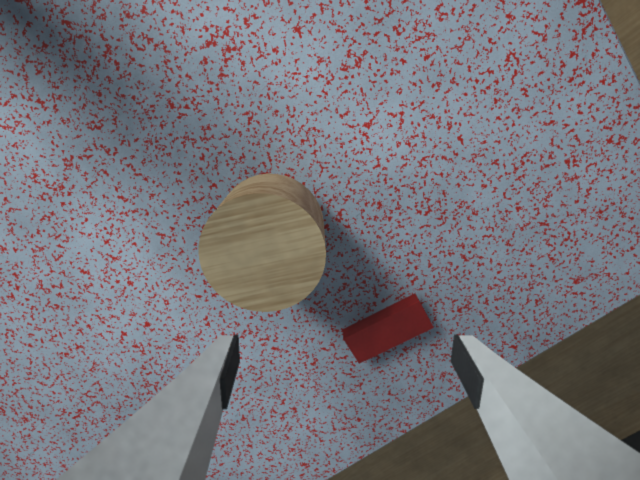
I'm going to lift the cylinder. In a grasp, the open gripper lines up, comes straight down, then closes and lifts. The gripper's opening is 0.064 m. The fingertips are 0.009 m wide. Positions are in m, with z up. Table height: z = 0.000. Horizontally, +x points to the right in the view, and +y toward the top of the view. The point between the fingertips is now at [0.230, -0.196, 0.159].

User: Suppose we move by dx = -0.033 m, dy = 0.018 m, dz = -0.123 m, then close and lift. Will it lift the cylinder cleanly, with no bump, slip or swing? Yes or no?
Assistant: No

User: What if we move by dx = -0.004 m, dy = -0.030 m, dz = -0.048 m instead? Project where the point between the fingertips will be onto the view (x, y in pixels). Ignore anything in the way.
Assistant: [327, 343]

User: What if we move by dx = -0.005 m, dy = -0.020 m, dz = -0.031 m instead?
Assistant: [326, 345]
